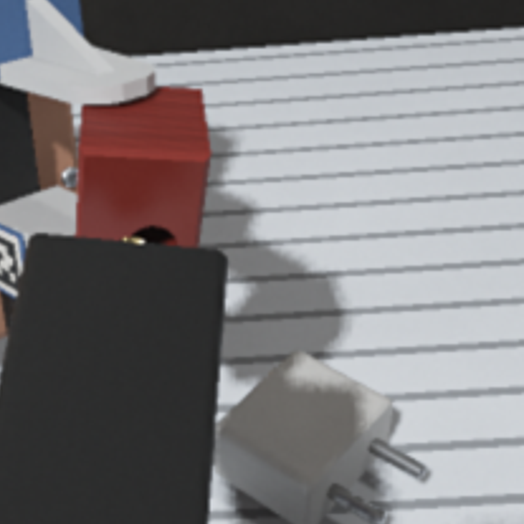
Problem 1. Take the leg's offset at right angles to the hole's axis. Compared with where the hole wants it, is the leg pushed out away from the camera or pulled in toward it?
Pulled in

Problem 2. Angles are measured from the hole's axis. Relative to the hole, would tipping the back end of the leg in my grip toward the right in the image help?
Yes

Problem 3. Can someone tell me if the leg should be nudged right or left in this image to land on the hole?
It should be nudged right.

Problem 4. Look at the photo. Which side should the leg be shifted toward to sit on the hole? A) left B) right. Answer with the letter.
B

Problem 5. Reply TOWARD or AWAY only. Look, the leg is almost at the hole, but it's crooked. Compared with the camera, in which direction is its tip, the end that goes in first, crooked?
AWAY

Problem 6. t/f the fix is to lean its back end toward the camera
false

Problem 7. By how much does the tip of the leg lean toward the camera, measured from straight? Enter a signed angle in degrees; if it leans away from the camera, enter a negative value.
-6°
